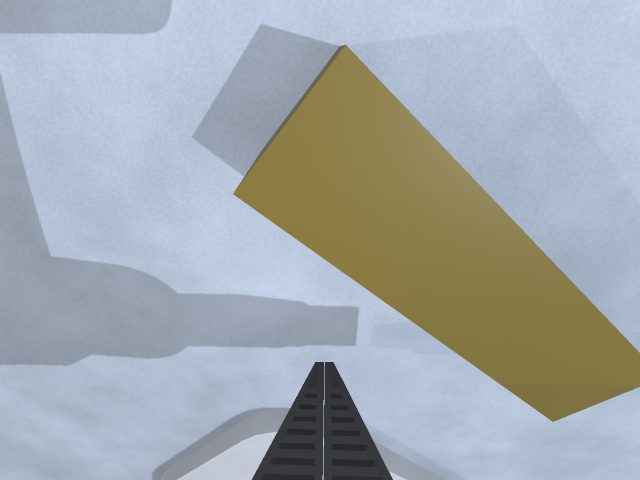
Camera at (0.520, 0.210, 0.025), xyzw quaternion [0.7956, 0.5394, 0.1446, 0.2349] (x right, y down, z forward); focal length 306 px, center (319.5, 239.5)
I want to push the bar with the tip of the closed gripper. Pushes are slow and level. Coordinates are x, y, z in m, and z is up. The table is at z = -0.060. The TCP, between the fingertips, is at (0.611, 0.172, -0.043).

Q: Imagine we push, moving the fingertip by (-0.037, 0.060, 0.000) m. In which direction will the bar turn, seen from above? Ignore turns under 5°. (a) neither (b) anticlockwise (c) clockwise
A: c
